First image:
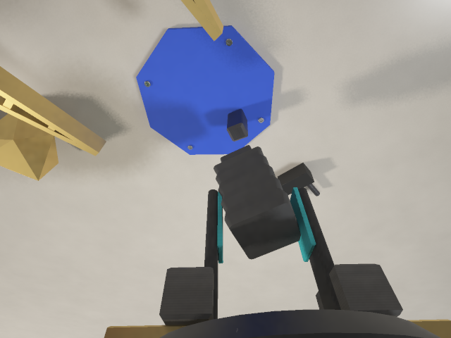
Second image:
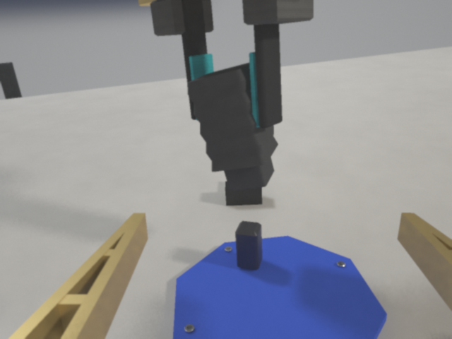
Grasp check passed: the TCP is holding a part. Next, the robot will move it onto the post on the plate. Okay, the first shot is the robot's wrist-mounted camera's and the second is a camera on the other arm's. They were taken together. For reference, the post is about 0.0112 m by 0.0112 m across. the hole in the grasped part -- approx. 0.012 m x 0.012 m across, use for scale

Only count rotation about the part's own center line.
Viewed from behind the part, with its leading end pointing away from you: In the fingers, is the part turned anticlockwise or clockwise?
Anticlockwise
